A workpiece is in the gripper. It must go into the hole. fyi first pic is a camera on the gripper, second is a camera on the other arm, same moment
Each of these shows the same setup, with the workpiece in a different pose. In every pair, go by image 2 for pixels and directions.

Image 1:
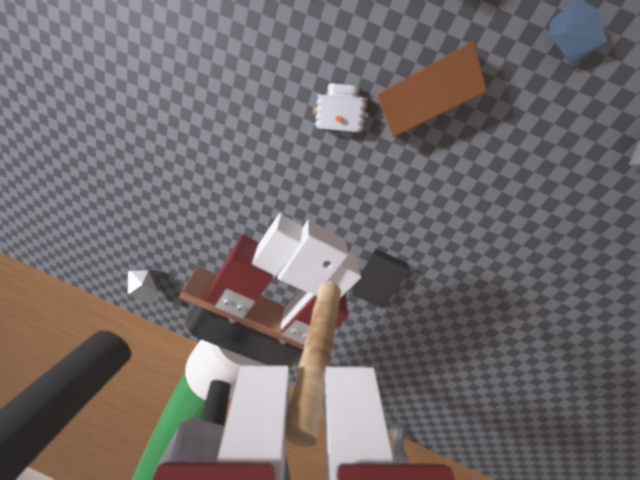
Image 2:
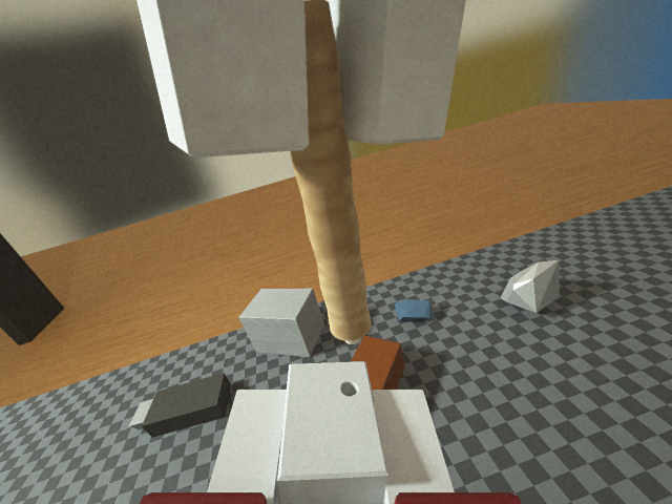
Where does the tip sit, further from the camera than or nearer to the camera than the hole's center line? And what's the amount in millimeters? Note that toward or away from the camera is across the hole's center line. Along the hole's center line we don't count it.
Further, 1.2 mm

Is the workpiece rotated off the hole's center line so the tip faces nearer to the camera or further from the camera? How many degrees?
Further, 6.5 degrees

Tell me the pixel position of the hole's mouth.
(349, 388)

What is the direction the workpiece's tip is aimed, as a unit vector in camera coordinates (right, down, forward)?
[0.16, 0.83, 0.53]

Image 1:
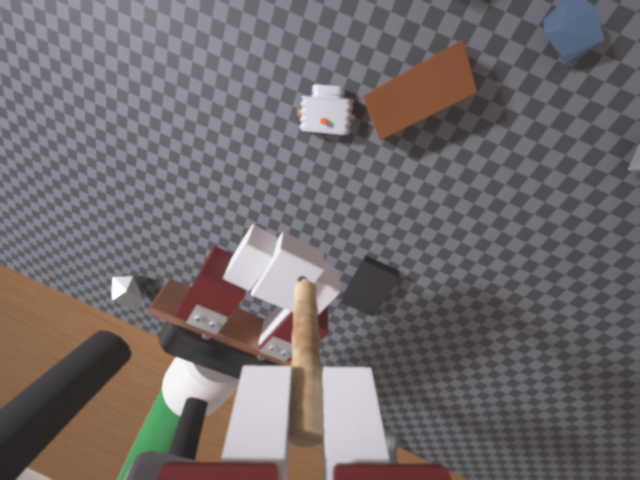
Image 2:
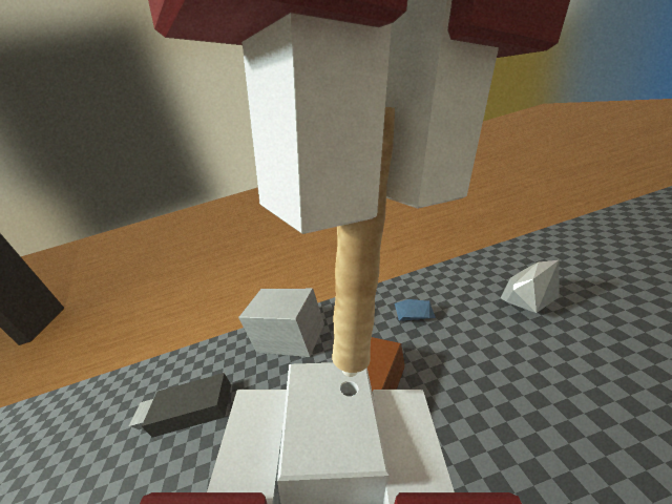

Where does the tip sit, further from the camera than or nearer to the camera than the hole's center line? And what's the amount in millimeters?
Further, 2.3 mm

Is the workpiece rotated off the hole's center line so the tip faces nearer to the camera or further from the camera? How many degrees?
Nearer, 0.8 degrees

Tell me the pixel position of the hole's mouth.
(349, 388)

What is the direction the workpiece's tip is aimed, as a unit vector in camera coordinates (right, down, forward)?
[-0.02, 0.90, 0.44]

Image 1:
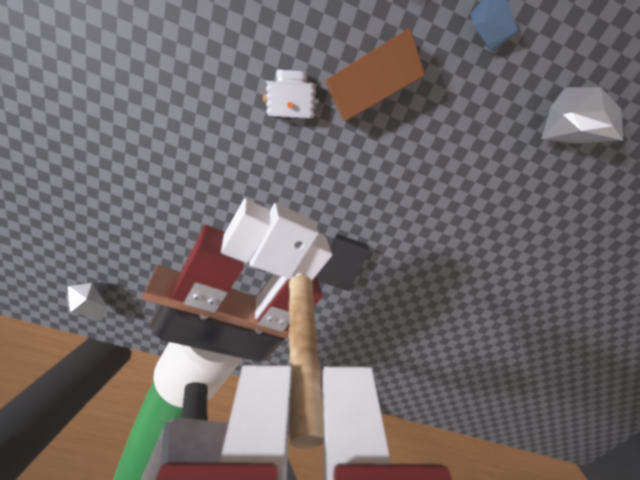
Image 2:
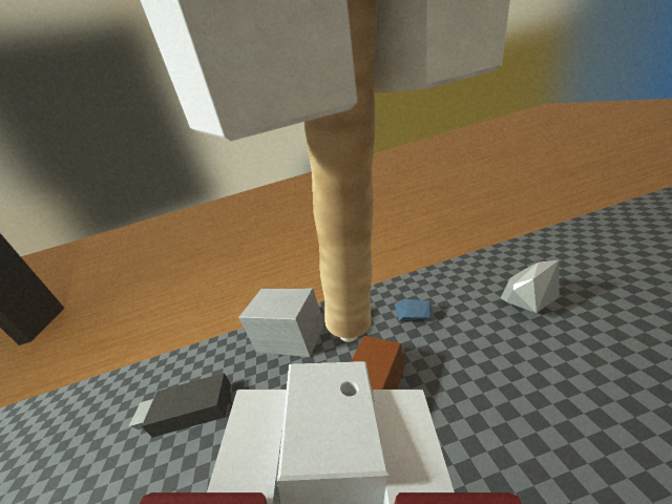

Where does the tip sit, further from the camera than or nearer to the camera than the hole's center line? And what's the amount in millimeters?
Nearer, 3.5 mm

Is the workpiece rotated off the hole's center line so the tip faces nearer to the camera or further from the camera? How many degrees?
Further, 8.3 degrees

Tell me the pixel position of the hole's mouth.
(349, 388)

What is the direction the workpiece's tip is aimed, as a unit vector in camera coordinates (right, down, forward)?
[0.07, 0.82, 0.57]

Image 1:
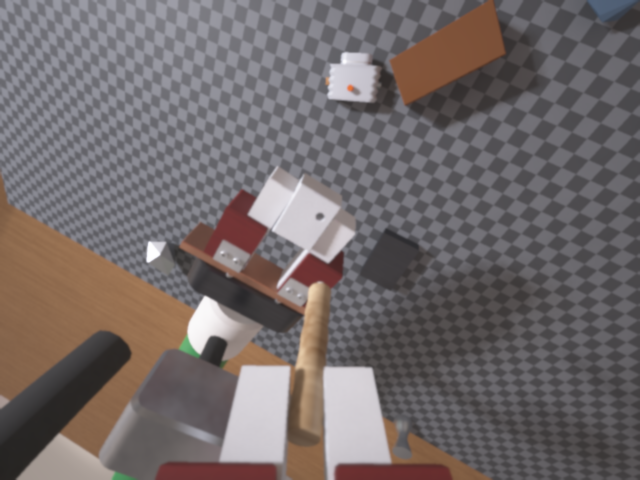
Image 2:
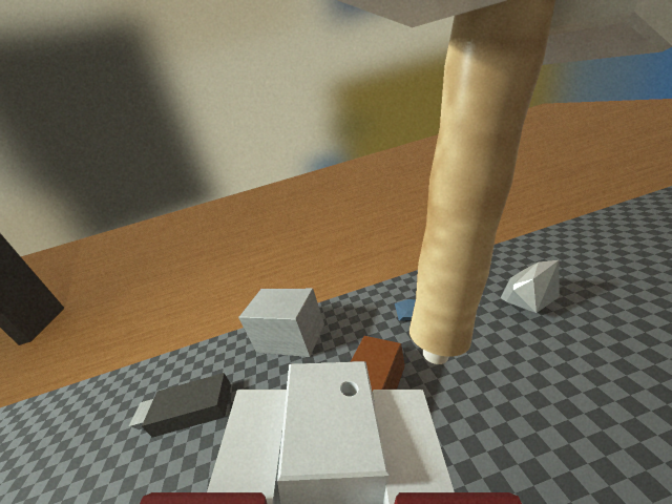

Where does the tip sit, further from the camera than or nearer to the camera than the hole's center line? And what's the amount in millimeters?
Nearer, 11.8 mm

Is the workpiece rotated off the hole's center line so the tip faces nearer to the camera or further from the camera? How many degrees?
Nearer, 0.9 degrees

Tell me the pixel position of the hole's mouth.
(349, 388)

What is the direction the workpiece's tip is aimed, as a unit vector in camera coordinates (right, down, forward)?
[0.01, 0.90, 0.44]

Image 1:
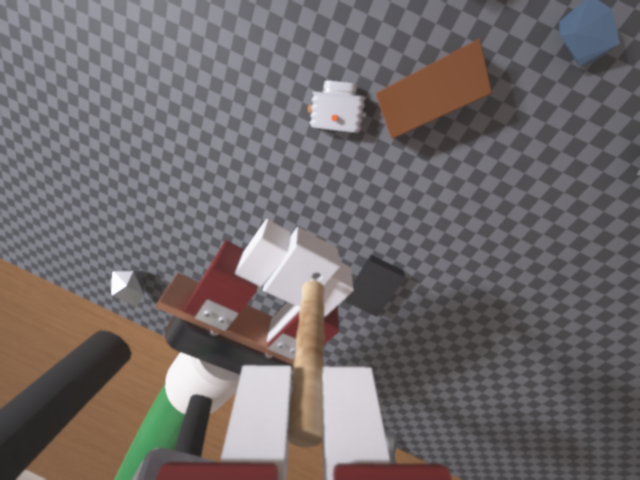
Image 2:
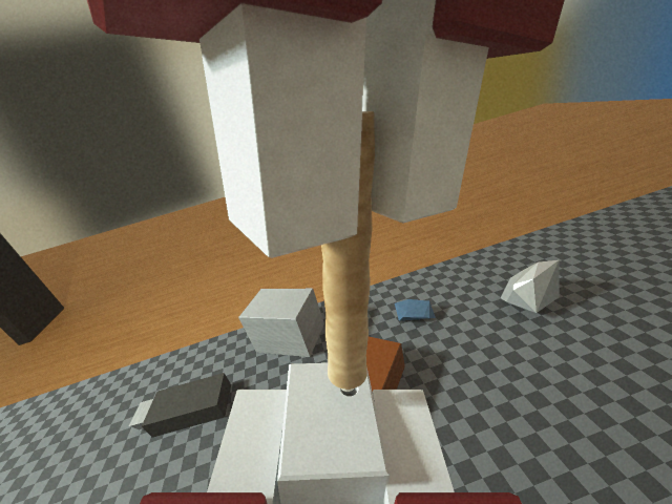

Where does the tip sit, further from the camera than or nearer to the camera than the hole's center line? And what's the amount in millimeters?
Nearer, 1.6 mm

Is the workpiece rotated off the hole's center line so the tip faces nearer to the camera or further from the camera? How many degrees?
Further, 1.7 degrees

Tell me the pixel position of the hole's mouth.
(349, 388)

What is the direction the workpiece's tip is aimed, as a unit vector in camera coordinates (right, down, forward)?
[0.04, 0.88, 0.48]

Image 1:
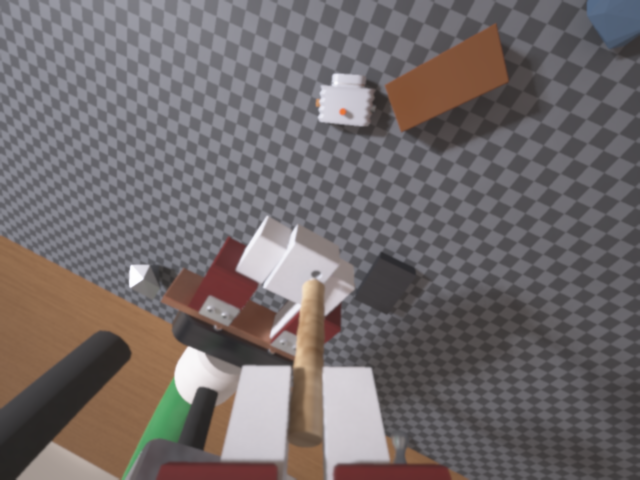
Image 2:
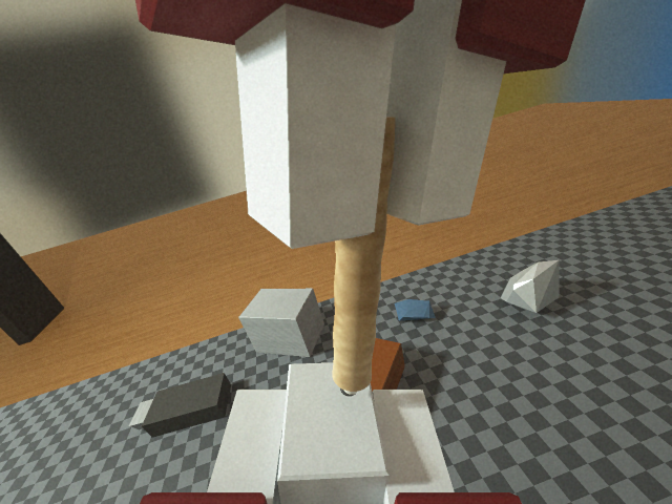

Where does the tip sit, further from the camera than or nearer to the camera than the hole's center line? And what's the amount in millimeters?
Nearer, 1.9 mm

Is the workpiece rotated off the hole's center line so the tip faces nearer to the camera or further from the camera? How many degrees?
Nearer, 0.4 degrees

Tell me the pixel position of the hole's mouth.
(349, 388)

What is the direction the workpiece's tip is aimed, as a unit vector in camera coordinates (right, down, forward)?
[-0.01, 0.89, 0.45]
